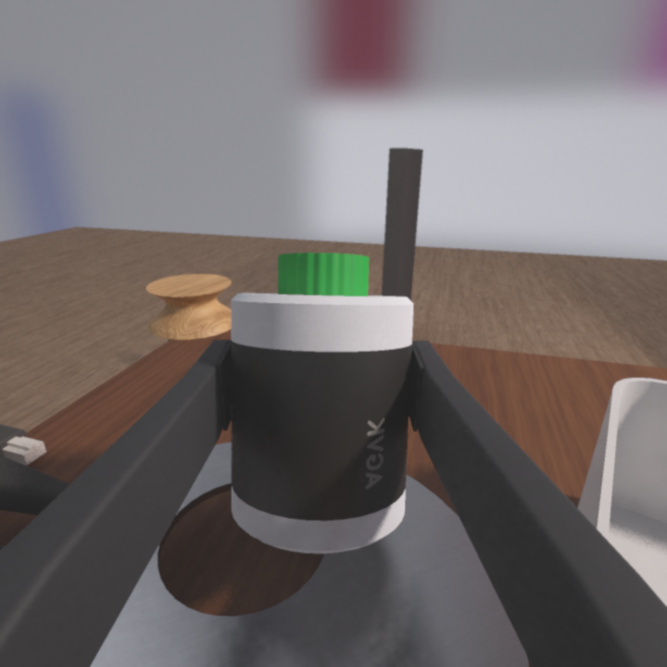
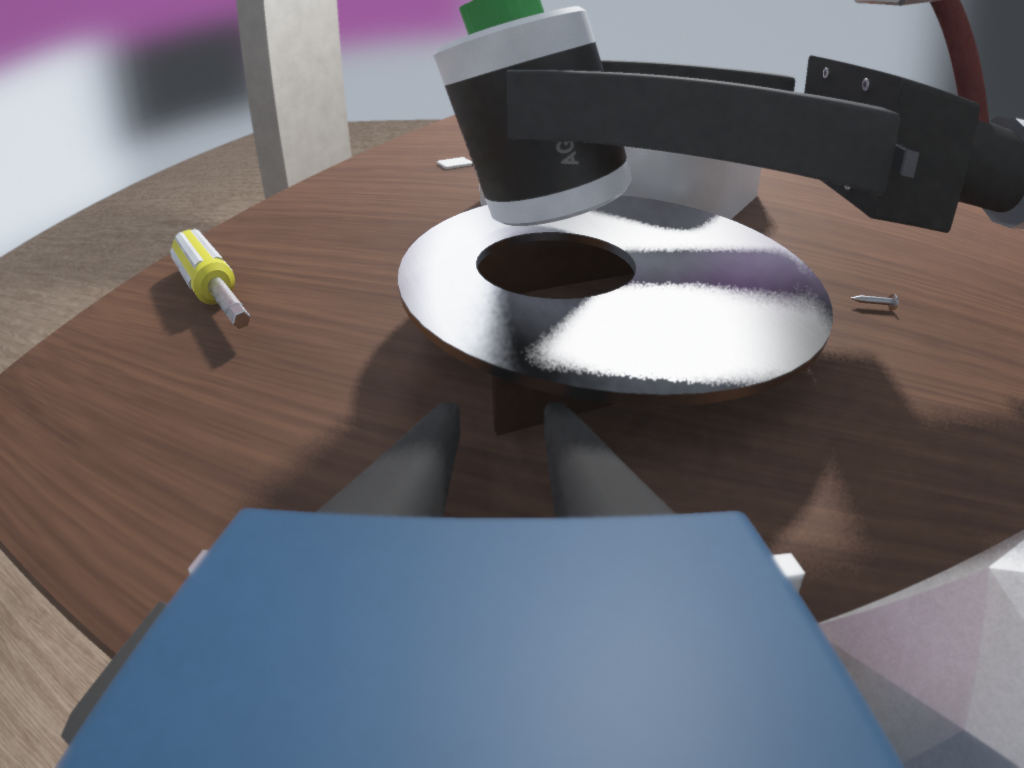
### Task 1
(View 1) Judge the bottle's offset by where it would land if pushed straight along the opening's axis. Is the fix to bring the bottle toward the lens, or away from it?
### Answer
Away from the lens, 5.7 mm.

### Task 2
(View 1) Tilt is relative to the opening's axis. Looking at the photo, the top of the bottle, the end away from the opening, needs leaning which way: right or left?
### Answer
left

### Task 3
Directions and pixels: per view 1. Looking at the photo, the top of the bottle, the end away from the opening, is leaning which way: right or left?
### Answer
right

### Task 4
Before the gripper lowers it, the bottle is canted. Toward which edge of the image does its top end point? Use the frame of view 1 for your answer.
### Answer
Right

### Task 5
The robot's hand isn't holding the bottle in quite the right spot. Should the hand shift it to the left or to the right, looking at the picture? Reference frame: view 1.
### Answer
It should shift it to the left.

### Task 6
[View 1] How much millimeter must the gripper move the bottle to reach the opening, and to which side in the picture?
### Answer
25.4 mm to the left

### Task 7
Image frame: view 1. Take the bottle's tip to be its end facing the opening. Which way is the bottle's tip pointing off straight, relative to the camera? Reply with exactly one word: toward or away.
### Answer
toward
